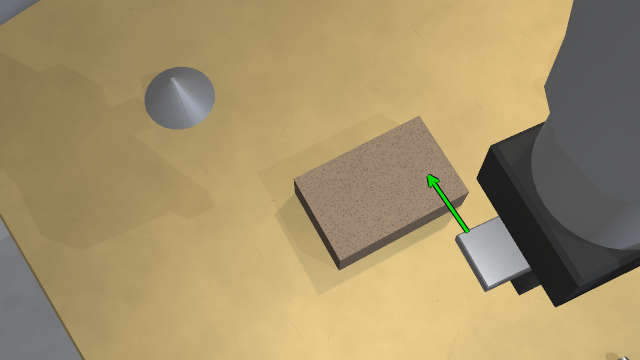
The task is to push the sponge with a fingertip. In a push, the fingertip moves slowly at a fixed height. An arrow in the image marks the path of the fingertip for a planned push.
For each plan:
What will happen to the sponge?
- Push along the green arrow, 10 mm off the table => It slides, and turns counterclockwise by about 25° (seen from above).
